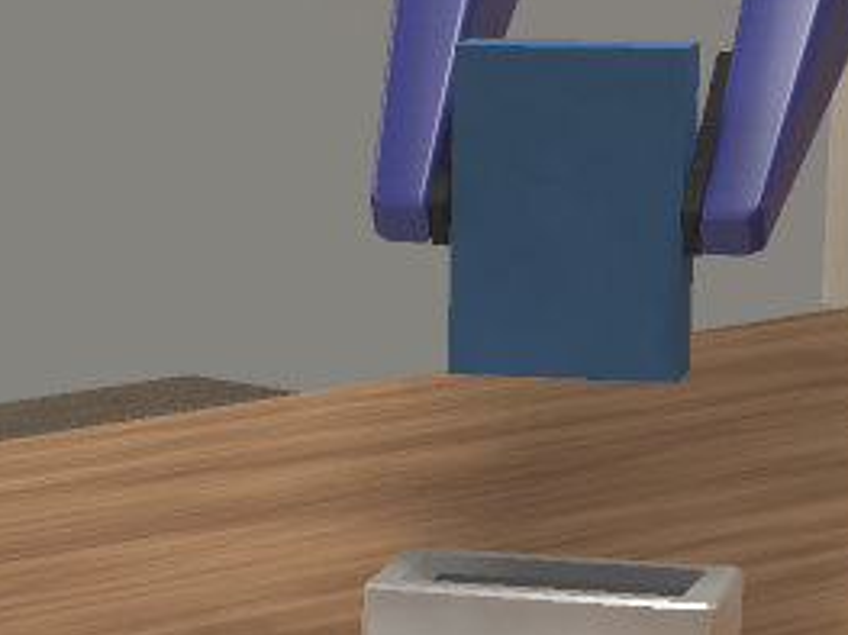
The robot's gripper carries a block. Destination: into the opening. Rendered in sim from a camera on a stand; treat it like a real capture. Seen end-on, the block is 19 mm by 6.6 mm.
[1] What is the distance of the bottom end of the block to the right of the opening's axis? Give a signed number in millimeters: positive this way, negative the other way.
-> 0.6
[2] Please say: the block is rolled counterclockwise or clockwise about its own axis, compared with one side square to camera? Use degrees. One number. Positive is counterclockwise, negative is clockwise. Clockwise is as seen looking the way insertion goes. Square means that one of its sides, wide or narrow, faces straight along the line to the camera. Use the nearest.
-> -10
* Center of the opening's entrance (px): x=554, y=574
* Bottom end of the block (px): x=568, y=372
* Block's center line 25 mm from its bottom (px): x=576, y=70
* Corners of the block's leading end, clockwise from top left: x=447, y=374, x=463, y=362, x=689, y=371, x=677, y=383
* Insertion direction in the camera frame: [0.01, 0.97, 0.23]
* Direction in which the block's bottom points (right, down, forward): [0.01, 0.97, 0.23]
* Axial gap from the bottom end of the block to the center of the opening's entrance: 17.2 mm
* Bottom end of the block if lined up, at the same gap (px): x=561, y=372
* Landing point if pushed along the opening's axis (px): x=561, y=574
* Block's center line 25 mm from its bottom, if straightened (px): x=578, y=70
